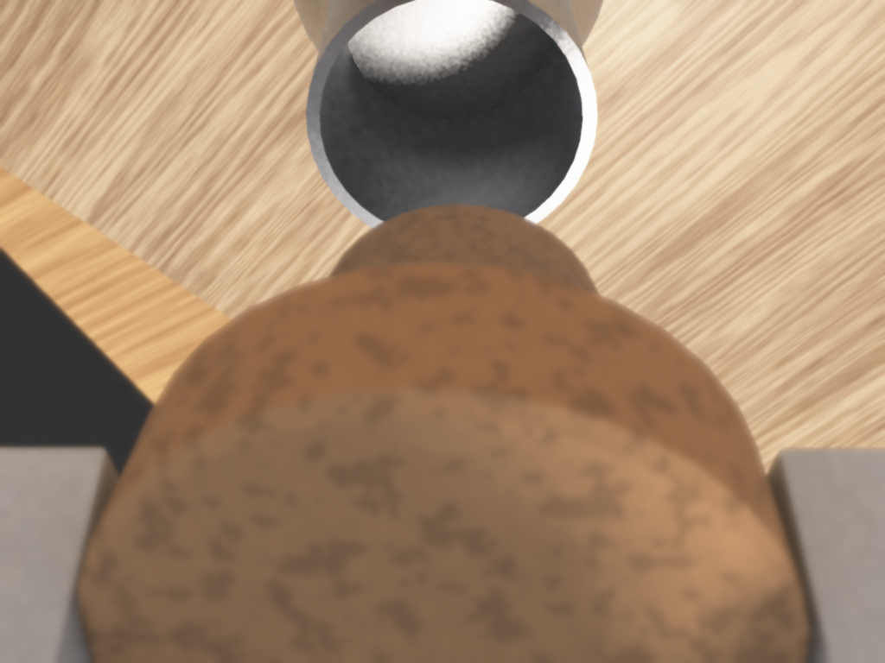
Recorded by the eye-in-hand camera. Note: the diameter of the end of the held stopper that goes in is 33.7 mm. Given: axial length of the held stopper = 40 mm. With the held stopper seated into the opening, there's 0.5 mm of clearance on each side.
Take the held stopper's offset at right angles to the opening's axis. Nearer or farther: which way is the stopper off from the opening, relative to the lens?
Farther
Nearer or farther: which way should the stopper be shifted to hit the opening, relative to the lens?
Nearer
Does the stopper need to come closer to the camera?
Yes.
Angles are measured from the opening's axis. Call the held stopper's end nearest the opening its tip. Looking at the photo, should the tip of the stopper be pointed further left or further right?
It should be pointed further left.
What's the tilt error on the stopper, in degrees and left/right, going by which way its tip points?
3° right
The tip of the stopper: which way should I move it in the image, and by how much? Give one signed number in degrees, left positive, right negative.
3°
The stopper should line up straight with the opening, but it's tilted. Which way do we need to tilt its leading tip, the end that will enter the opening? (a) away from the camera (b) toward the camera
b
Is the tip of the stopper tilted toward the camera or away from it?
away
